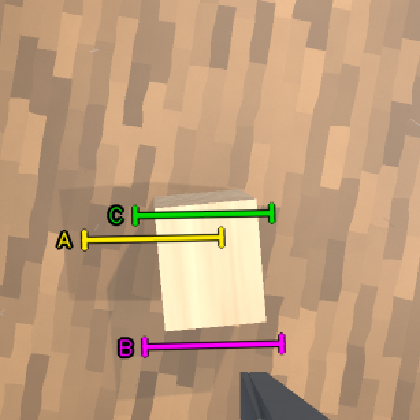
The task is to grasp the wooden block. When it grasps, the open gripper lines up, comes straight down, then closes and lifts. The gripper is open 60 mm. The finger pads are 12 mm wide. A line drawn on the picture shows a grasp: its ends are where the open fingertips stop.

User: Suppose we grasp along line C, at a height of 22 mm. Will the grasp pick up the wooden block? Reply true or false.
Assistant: true
